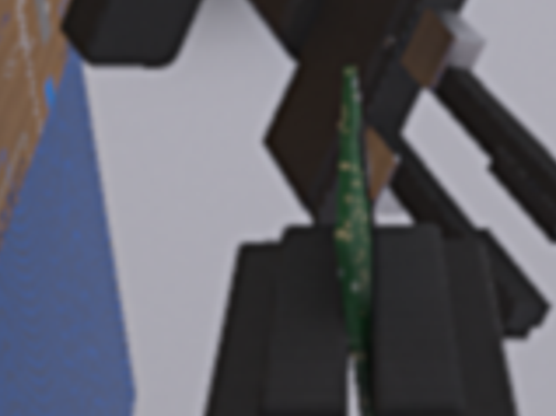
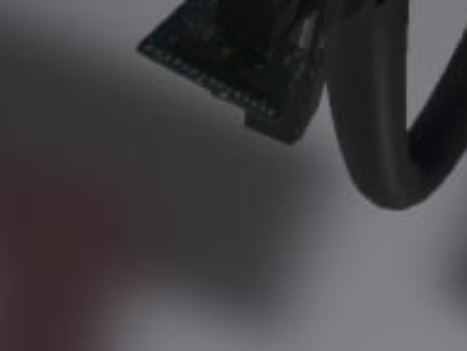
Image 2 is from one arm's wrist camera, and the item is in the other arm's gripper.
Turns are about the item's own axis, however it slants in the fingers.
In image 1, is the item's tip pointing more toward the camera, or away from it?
away
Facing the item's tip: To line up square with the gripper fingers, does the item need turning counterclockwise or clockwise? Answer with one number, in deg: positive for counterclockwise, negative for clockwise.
+7
